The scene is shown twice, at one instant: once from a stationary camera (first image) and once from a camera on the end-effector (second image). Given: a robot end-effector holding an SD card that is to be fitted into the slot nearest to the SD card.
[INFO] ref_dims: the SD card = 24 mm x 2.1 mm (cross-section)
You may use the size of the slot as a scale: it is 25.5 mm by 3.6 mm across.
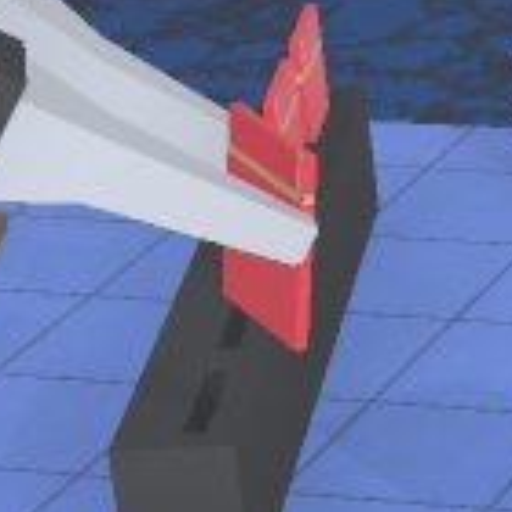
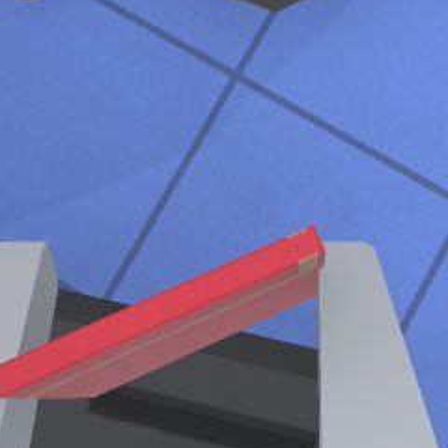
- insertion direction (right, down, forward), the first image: [0.07, 0.89, 0.44]
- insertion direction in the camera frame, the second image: [0.05, 0.21, 0.98]
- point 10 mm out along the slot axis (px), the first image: [197, 341]
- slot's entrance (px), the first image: [206, 399]

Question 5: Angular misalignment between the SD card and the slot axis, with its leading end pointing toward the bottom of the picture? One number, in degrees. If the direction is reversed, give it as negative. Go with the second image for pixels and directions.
9.4

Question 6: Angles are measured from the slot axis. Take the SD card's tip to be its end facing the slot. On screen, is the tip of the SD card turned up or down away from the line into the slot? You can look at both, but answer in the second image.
down
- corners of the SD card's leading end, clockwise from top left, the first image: [222, 293], [233, 292], [307, 349], [295, 351]
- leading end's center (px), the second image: [203, 335]

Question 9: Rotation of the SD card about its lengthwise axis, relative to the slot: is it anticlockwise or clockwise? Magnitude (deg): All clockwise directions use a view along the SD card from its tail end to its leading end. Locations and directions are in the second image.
anticlockwise, 36.3°

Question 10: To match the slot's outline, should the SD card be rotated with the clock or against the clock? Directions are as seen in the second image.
with
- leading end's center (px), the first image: [264, 321]
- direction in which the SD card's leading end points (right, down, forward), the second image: [0.00, 0.36, 0.93]

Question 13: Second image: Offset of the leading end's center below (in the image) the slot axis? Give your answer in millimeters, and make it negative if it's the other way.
-10.7
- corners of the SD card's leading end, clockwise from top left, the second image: [86, 376], [309, 275], [318, 295], [93, 397]
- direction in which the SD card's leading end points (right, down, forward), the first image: [-0.10, 0.89, 0.45]
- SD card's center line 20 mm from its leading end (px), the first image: [269, 202]

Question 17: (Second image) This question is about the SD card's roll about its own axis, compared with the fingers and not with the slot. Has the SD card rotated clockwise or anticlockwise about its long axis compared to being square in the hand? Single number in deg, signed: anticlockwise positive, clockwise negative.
23.7
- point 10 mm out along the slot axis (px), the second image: [186, 443]

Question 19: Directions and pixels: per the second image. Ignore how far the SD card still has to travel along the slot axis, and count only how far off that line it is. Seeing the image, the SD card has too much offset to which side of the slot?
The right

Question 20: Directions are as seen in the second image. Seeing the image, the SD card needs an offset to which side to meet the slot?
The left
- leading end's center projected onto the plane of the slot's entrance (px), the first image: [274, 395]

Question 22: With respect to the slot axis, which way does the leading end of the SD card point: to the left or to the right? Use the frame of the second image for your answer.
left

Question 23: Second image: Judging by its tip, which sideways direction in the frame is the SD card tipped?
Left
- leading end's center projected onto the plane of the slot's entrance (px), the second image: [220, 322]
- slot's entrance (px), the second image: [200, 423]
